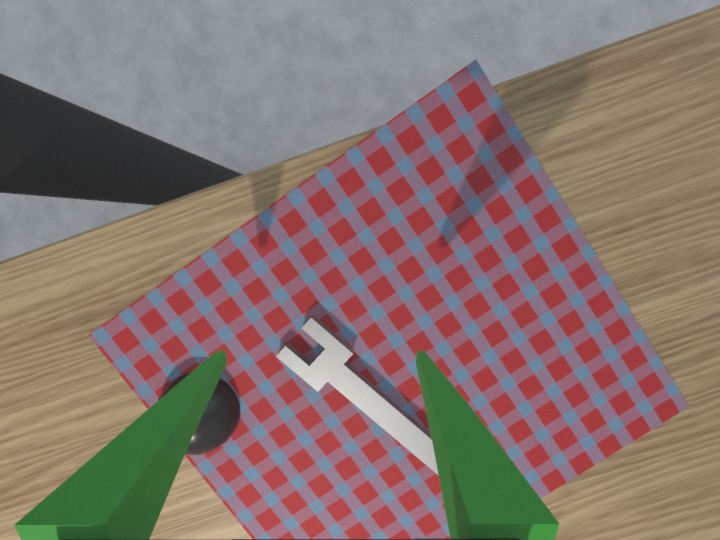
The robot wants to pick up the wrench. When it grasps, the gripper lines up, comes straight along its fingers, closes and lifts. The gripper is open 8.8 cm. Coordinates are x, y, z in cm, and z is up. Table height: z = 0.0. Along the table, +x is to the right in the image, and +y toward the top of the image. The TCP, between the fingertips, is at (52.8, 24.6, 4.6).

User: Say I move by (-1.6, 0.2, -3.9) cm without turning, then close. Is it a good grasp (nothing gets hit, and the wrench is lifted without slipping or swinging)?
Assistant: No.

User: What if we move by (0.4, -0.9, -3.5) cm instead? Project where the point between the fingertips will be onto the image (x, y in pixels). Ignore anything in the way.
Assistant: (335, 351)

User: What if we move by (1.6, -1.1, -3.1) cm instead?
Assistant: (356, 356)

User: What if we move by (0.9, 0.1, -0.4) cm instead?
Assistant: (342, 351)

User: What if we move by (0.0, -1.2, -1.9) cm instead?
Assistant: (325, 366)

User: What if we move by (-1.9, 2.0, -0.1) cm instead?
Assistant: (279, 313)

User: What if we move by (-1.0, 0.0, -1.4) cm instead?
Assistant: (305, 346)
